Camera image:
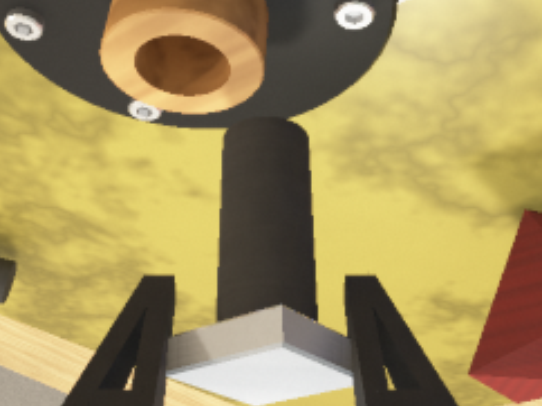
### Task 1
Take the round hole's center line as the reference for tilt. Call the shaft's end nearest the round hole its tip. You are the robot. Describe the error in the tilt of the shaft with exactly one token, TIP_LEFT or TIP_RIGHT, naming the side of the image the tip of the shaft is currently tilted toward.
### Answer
TIP_LEFT
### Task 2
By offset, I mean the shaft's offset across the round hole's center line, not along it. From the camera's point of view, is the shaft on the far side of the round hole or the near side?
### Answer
The far side
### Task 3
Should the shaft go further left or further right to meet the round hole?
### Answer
left
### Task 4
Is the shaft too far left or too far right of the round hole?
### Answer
right
